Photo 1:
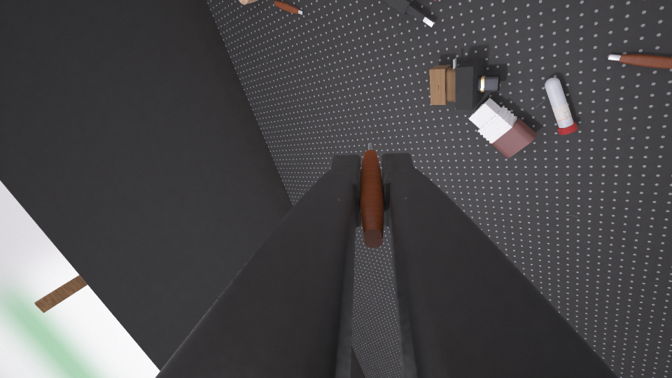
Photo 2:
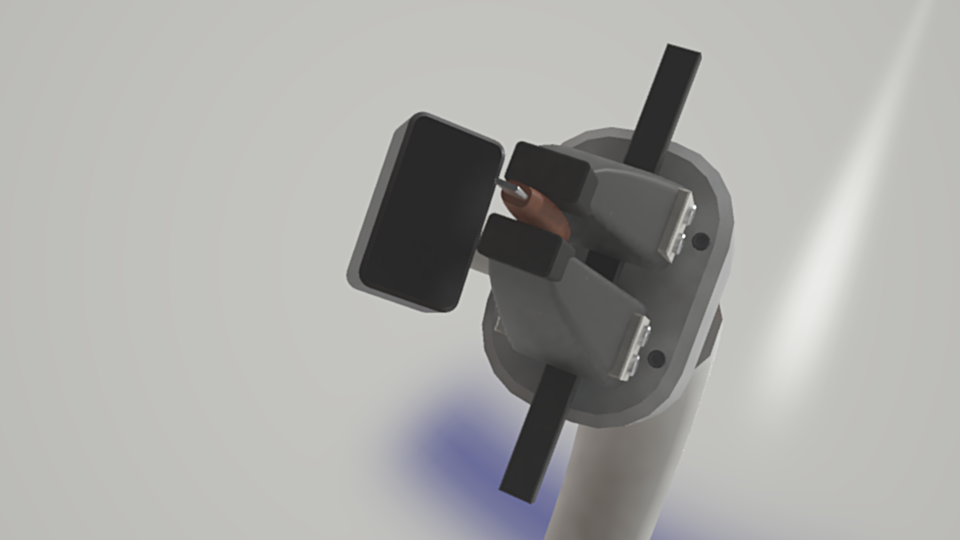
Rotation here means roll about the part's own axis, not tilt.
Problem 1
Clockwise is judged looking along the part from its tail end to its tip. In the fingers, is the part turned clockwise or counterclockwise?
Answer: counterclockwise

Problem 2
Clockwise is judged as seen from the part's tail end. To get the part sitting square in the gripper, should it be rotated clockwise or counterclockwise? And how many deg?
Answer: 4 deg clockwise
